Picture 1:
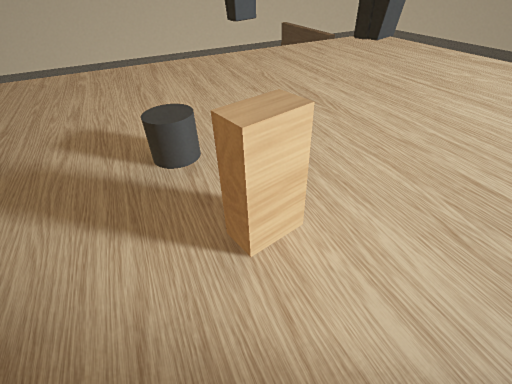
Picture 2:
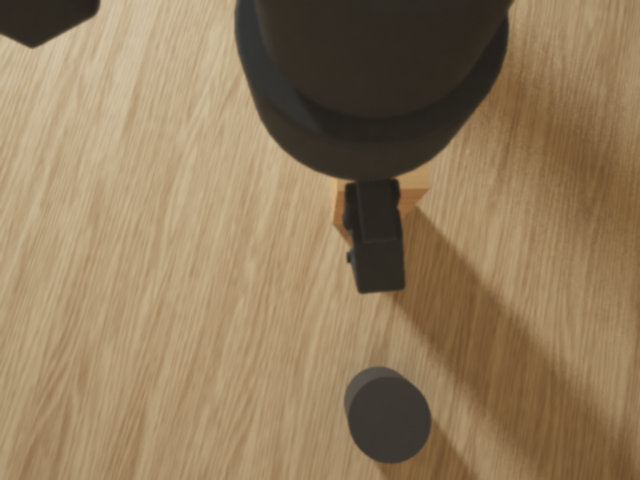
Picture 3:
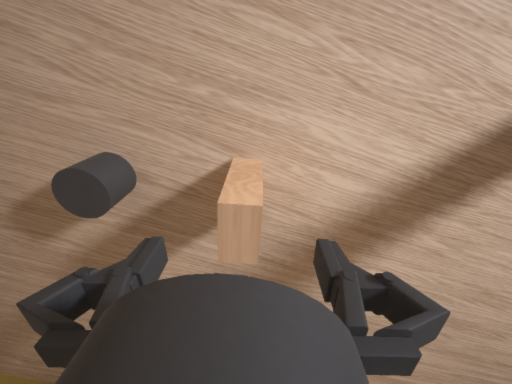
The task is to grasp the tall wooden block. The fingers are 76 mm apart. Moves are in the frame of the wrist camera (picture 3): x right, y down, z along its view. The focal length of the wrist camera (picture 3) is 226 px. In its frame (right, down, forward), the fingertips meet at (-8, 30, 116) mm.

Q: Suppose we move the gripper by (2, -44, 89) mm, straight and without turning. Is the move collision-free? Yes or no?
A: No

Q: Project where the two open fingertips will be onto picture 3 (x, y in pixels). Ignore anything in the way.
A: (207, 175) and (291, 176)

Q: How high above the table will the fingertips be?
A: 33 mm

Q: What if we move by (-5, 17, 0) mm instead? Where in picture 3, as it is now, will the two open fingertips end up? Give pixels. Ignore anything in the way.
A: (157, 282) and (305, 285)

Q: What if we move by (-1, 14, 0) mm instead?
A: (163, 275) and (311, 277)

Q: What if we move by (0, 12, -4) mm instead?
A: (163, 275) and (316, 277)

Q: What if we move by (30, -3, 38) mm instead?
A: (232, 231) and (344, 232)

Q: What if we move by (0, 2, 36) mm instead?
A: (187, 238) and (300, 239)

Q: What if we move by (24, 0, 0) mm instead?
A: (212, 248) and (361, 250)

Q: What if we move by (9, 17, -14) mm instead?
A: (172, 293) and (342, 296)
